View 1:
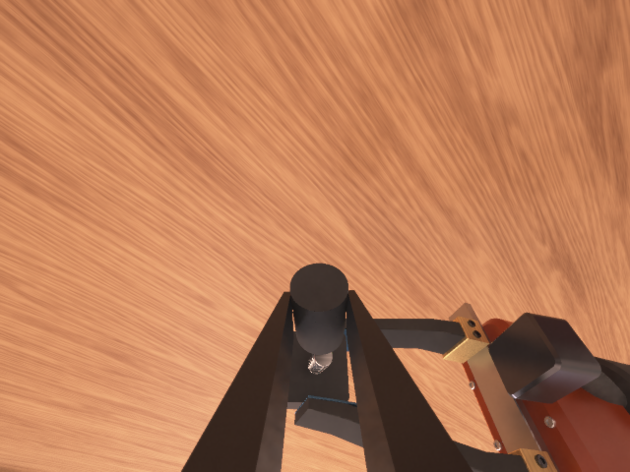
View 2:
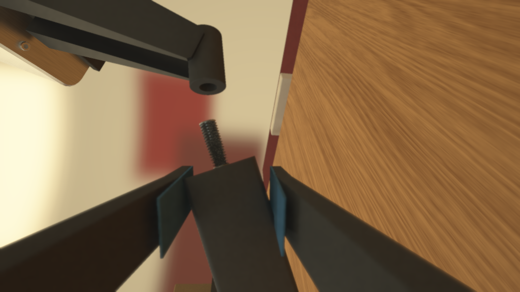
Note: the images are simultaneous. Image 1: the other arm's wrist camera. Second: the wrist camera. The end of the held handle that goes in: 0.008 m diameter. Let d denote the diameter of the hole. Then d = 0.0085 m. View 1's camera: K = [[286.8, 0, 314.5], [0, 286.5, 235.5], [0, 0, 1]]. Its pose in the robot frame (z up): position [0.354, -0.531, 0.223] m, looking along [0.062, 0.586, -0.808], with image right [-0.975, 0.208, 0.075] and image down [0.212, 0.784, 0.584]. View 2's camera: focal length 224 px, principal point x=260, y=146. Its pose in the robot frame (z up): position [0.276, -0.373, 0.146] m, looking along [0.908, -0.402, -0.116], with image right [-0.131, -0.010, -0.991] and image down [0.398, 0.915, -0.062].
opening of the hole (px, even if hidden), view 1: x=319, y=331
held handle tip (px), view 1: x=323, y=356
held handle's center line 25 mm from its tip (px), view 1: x=315, y=366
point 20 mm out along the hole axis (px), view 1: x=320, y=355
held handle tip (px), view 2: x=207, y=121
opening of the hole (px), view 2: x=208, y=87
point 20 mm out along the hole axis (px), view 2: x=210, y=126
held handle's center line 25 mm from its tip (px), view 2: x=223, y=173
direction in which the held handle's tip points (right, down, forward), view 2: [-0.31, -0.95, 0.04]
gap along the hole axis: 17.9 mm
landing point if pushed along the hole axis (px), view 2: x=205, y=86
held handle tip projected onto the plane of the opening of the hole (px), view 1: x=323, y=335

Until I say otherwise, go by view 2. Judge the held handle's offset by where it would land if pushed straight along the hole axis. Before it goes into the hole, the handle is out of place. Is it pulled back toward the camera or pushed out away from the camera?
Pulled back

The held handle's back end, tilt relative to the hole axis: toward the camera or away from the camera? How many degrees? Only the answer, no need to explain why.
away, 7.1°

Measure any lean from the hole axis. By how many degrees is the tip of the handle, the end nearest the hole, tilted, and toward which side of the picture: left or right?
13.4° to the left

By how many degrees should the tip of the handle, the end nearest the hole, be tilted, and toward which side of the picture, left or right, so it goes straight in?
13.4° to the right

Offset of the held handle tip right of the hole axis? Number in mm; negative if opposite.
-1.5

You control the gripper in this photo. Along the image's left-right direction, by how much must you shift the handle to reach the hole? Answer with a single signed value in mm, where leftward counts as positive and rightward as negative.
-1.5 mm

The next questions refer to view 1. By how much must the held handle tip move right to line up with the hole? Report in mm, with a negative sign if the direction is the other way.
-1.3

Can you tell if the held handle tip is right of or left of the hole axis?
right
